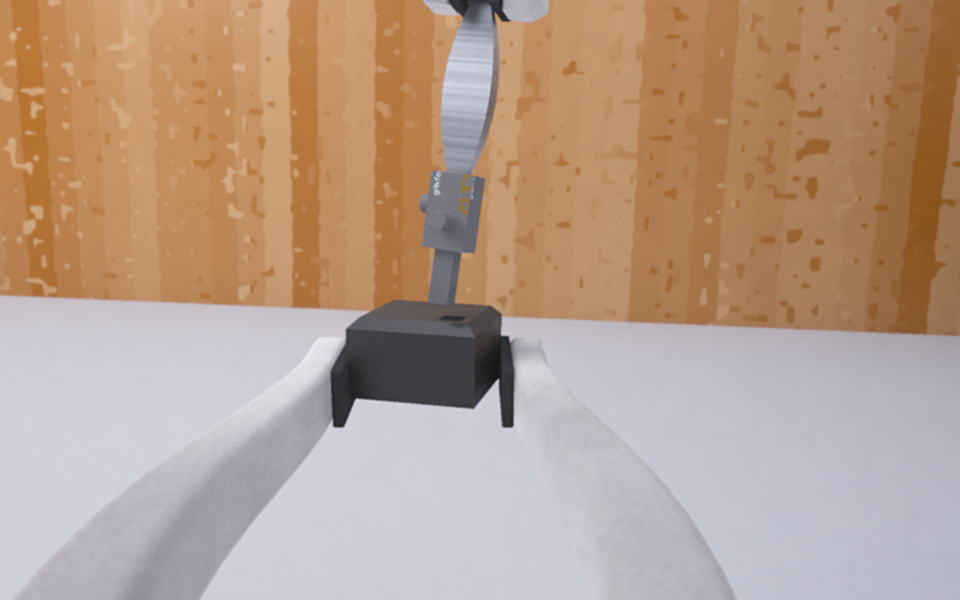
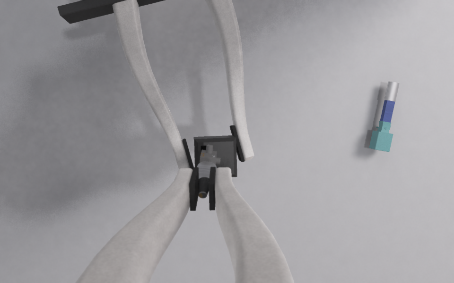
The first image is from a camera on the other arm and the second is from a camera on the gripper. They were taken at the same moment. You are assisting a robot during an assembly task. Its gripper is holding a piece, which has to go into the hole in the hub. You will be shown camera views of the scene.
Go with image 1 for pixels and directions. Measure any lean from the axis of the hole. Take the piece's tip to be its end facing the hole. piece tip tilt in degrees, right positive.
-7.3
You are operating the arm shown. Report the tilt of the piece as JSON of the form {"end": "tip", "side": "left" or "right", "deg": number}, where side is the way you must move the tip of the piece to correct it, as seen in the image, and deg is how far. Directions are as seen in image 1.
{"end": "tip", "side": "right", "deg": 7.3}
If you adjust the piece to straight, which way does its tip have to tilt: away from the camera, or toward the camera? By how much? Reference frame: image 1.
Away from the camera, 3.9 degrees
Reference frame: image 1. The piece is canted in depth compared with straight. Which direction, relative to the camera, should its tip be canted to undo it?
Away from the camera
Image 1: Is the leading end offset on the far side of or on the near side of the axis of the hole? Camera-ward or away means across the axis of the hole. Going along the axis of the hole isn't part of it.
Far side
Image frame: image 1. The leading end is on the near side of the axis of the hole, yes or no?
No
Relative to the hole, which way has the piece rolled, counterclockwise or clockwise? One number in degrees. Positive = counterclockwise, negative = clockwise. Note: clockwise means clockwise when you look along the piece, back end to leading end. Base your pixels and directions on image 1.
-7.4
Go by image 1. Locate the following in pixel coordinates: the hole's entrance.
(452, 318)
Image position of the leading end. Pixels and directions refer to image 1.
(441, 303)
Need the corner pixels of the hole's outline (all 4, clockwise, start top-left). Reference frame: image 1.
(438, 319), (444, 315), (467, 316), (461, 321)
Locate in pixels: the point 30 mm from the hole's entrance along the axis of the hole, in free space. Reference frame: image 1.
(454, 166)
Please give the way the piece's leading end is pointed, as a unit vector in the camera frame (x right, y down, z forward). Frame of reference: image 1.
[-0.14, 0.99, 0.10]
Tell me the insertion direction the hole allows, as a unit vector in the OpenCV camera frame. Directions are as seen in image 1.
[-0.02, 0.99, 0.17]
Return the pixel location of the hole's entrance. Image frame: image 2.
(204, 149)
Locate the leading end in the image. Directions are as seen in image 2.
(209, 151)
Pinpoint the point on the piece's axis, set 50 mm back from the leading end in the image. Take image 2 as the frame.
(205, 176)
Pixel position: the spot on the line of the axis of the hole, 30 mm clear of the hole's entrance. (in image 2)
(207, 156)
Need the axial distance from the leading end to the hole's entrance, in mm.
2.6 mm
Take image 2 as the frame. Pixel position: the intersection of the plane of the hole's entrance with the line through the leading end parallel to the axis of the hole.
(209, 151)
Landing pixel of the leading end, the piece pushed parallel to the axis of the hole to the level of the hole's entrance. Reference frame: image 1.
(441, 316)
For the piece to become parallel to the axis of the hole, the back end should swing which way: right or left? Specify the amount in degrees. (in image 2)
Right, 5.8°
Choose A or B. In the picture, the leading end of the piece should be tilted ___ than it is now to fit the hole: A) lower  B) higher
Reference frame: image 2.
A
